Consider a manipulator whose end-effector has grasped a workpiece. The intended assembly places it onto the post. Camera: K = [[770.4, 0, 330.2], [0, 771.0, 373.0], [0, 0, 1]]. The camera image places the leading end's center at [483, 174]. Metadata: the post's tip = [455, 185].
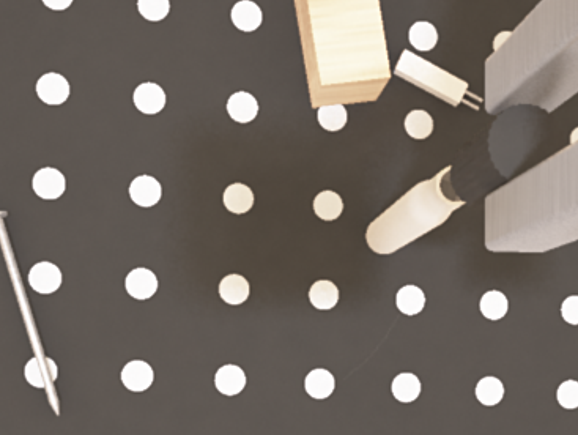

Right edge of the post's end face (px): [474, 186]
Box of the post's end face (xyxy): [436, 165, 474, 205]
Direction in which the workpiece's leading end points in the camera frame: [-0.17, 0.00, 0.98]
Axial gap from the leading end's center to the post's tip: 27.7 mm
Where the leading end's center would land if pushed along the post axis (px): [448, 198]
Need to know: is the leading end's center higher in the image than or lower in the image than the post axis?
Lower
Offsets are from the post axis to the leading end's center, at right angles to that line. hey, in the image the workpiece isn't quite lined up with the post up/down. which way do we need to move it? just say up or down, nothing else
up
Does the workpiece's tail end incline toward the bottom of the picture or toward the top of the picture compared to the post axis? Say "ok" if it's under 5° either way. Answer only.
ok
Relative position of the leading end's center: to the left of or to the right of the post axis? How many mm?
Left, 2.0 mm
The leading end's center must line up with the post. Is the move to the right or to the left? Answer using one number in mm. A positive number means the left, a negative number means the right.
-2.0
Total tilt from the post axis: 2°
